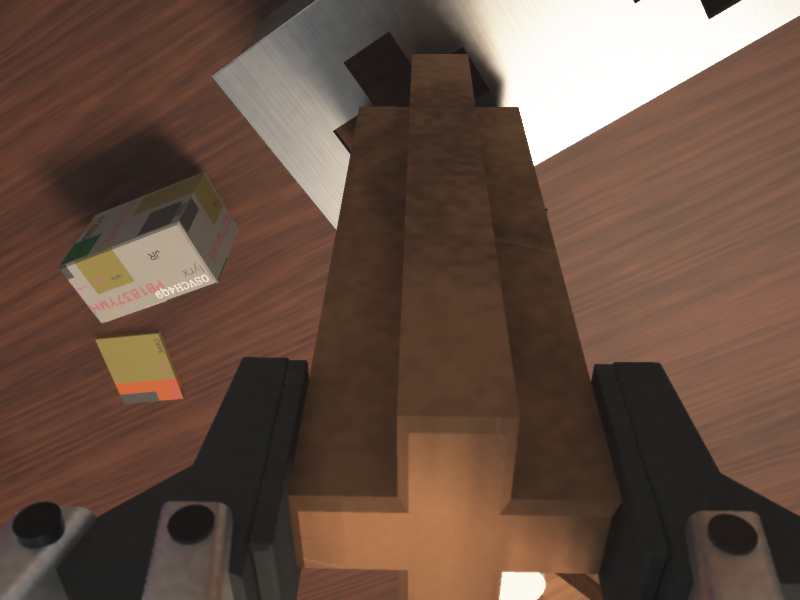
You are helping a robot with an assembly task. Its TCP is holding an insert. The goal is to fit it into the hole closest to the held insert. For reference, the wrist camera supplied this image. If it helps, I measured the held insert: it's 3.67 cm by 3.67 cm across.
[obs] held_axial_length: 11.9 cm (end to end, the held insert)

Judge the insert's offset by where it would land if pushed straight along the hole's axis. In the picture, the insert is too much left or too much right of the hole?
Too much right
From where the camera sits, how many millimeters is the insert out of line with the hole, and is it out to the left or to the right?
6.5 mm, to the right
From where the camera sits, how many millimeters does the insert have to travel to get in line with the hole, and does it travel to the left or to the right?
6.5 mm, to the left
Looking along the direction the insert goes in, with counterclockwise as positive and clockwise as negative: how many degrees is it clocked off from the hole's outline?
-34°
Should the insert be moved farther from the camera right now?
No
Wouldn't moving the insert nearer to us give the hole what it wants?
Yes
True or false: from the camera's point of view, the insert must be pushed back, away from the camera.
False
